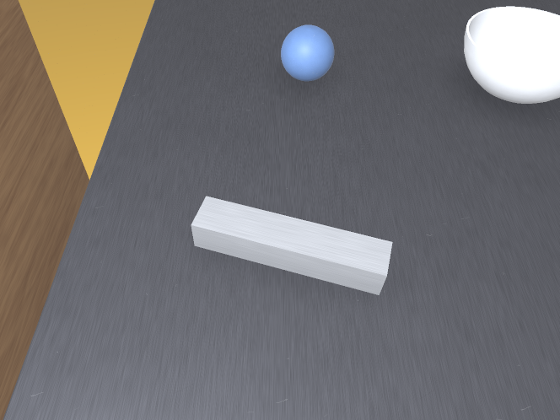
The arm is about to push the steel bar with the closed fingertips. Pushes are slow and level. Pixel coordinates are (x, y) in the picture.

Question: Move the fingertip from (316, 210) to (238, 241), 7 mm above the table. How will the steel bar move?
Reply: It slides, and turns counterclockwise by about 15° (seen from above).
